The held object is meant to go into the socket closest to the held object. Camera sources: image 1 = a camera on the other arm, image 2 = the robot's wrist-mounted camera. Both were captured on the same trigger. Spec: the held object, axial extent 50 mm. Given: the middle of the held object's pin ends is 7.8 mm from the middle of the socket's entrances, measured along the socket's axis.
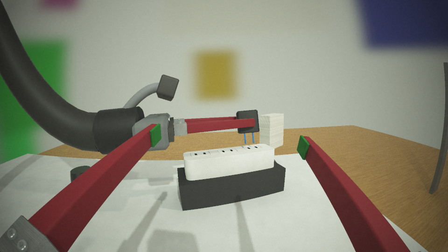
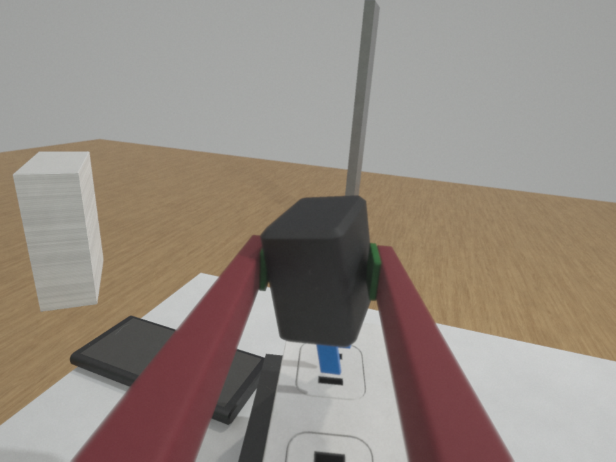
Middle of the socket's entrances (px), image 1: [252, 147]

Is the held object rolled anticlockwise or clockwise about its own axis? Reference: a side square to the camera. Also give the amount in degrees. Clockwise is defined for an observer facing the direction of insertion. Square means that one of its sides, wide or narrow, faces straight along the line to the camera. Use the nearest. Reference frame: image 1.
Hard to tell from this view: probably between 33 degrees clockwise and 18 degrees anticlockwise. A closer look or another angle would help.
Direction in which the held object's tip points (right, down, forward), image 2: [0.14, 0.93, 0.34]
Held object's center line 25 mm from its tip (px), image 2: [327, 291]
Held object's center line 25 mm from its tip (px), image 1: [248, 127]
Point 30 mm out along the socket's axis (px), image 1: [252, 128]

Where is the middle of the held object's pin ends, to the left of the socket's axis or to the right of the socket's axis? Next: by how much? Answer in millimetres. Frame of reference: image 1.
4.5 mm left

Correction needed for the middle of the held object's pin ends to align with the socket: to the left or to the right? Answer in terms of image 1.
Right
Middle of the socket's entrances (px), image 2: [330, 367]

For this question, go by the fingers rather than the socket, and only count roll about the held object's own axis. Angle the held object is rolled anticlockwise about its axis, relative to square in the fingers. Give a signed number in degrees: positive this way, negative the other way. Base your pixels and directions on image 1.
-16
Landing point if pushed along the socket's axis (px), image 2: [334, 379]

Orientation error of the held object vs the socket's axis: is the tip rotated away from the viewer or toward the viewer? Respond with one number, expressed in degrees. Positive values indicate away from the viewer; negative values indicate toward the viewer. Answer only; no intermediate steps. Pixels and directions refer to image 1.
-11

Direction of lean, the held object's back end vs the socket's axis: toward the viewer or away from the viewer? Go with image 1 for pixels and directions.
Away

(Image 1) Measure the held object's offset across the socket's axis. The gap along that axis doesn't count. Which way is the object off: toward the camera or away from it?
Toward the camera, 3.4 mm.

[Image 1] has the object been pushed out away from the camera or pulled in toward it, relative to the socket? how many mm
pulled in toward the camera, 3.4 mm
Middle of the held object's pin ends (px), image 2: [336, 359]

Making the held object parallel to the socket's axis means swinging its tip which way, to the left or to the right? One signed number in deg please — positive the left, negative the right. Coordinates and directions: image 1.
5

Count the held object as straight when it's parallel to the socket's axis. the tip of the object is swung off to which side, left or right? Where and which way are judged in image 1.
right
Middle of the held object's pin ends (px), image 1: [249, 143]
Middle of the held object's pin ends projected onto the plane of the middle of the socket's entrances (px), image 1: [249, 148]

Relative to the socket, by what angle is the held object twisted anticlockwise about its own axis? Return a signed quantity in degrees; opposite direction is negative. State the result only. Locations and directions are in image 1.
-16
